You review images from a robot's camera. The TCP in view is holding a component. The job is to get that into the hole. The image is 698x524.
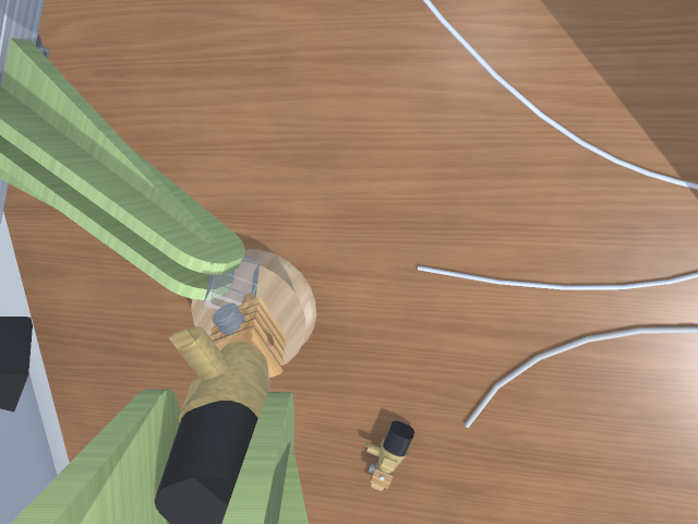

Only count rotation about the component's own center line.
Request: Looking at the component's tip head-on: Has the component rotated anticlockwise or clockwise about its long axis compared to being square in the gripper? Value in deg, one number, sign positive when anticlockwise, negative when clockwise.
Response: -26

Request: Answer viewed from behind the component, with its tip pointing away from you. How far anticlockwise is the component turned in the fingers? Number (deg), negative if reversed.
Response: 26

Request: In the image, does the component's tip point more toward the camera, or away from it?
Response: Away
